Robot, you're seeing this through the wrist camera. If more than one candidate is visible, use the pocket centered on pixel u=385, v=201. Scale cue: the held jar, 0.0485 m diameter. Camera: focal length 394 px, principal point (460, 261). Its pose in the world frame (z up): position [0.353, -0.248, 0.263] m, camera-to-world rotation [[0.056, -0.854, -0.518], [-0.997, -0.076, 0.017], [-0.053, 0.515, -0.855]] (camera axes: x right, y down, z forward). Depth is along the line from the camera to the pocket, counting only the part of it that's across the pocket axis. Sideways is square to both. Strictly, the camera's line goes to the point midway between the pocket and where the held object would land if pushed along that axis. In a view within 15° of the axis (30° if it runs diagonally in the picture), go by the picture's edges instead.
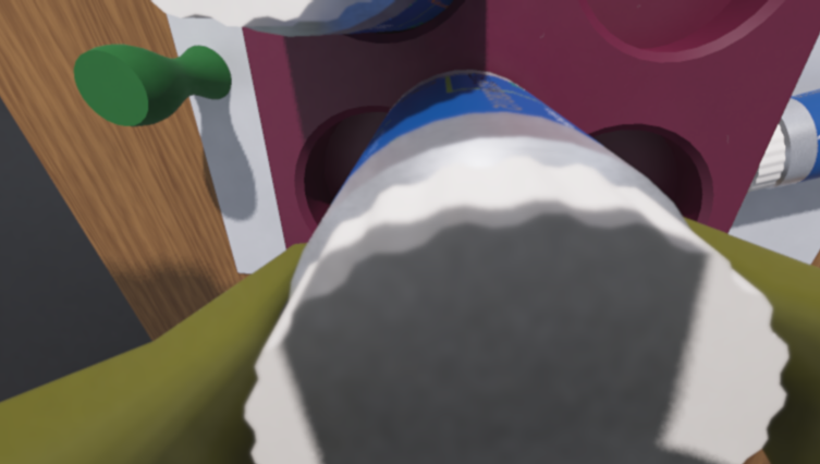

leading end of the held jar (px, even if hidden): (465, 168)
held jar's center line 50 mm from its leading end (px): (482, 262)
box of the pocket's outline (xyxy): [301, 113, 468, 271]
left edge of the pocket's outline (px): (302, 168)
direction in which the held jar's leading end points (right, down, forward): [-0.05, -0.51, 0.86]
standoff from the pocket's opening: 0.39 cm
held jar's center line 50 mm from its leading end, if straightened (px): (452, 264)
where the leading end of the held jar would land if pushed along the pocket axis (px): (466, 164)
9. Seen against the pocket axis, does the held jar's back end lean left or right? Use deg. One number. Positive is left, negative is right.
-5
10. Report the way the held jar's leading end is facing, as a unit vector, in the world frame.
[-0.01, 0.10, -1.00]
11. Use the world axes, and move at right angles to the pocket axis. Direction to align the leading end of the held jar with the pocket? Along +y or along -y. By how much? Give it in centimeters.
+y, 2.33 cm
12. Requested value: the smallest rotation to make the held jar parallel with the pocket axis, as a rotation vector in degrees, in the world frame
[-6, -1, 0]
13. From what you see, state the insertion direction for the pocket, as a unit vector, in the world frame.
[0.00, 0.00, -1.00]
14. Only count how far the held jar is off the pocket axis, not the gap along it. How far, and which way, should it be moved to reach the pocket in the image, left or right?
17.7 mm left
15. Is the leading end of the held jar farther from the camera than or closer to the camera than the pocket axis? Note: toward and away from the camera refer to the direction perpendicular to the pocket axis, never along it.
closer
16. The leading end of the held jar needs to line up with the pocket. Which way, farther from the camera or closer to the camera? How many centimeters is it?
farther, 2.00 cm
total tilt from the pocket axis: 6 deg
